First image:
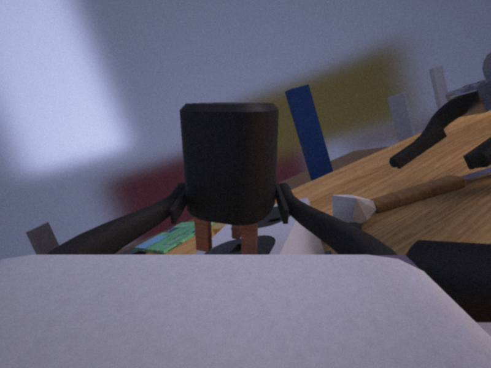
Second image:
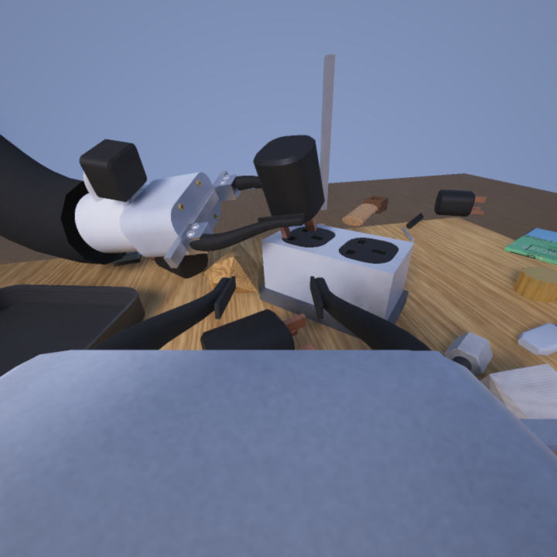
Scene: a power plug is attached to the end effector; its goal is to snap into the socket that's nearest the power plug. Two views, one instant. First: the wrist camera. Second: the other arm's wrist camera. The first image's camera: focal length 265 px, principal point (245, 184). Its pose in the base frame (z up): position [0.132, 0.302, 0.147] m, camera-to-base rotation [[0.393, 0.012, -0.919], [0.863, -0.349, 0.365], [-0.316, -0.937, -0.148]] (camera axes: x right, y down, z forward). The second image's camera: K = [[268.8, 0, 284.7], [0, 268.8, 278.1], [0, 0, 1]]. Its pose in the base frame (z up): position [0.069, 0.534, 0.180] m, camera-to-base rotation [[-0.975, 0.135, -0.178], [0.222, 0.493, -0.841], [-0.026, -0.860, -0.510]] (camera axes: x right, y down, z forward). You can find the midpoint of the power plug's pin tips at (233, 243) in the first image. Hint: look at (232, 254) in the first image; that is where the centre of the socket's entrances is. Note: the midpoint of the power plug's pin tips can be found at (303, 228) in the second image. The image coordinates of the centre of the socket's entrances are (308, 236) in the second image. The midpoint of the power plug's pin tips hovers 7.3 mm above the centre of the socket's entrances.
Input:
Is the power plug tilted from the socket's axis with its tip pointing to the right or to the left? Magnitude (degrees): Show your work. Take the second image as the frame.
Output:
Tip at (303, 228)
50 mm back along its center line: (288, 170)
If it were straight, that would be at (303, 161)
The difference has a component of 14.2 px to the left
At about 1.44 px/mm, that's 14.2 / 1.44 = 9.9 mm
Its top leans asin(9.9 / 50) = 11° that way, so its tip points to the right
So: right, 11°
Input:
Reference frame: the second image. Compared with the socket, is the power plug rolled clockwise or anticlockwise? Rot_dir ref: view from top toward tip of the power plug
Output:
anticlockwise
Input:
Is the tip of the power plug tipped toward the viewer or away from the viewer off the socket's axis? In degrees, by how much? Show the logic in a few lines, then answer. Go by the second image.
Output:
If it were straight, the power plug would be seen about 70° from end-on
It's seen about 54° from end-on
Its top leans 70 - 54 = 16° toward the viewer, so its tip points away from the viewer
So: away, 16°
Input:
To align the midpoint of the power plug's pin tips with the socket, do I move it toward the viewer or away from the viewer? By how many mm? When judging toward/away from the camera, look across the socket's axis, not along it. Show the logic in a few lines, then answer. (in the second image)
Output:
The second image: tip at (303, 228), socket at (308, 236)
The first image: tip at (233, 243), socket at (232, 254)
Let g be the gap along the axis, d the offset away from the second image's camera, and s the offset to the right in the second image
s ≈ -4.8 mm
In the second image it looks 5.8 mm out along the axis: 0.93 g + 0.37 d = 5.8
In the first image it looks 2.2 mm across the axis (right is positive): -1.0 d + 0.05 s = 2.2
Solving: g = 7.2 mm, d = -2.4 mm
So: away, 2.4 mm
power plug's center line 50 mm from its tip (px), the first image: (231, 140)
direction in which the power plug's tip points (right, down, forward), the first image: [0.00, 0.95, 0.31]
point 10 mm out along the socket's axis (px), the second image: (309, 224)
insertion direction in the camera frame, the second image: [0.03, 0.86, 0.51]
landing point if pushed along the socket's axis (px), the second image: (303, 237)
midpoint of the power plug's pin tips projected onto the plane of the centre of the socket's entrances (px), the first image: (238, 256)
